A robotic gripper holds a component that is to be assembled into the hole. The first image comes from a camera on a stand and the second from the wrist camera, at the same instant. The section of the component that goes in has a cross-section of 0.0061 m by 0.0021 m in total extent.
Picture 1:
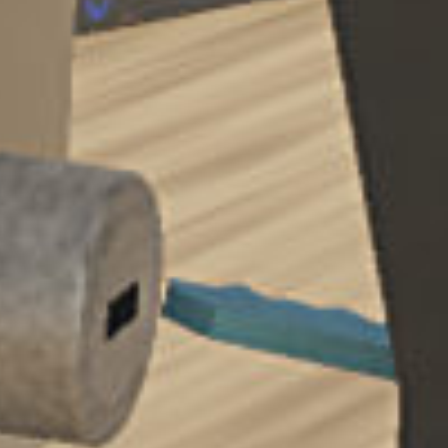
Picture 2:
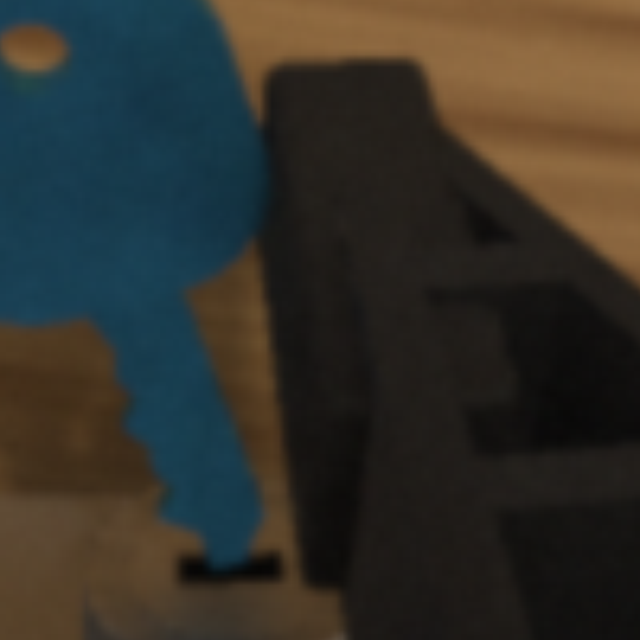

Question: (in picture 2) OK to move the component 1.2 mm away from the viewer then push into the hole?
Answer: No. Tilt the component's back end 20° to the right and 9° toward the viewer, pivoting on its tip. Then make that move, and push it straight in.
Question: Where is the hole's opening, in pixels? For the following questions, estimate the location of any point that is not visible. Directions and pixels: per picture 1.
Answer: [121, 310]
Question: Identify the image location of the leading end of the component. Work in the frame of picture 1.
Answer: [165, 297]
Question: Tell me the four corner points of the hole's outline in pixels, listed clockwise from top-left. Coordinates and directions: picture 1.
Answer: [106, 304], [138, 277], [136, 317], [104, 344]
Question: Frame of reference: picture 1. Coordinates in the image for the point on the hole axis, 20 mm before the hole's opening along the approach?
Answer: [425, 355]
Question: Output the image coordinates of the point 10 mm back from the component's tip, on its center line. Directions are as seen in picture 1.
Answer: [318, 332]
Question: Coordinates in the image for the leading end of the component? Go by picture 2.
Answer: [228, 554]
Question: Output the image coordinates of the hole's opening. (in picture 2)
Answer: [230, 568]
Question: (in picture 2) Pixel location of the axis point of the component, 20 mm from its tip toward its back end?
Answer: [125, 291]
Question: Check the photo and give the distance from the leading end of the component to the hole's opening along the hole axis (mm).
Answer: 2.8
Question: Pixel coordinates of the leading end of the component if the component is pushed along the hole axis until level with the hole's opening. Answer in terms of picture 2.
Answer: [226, 583]
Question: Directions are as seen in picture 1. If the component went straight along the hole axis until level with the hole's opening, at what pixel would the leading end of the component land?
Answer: [124, 291]
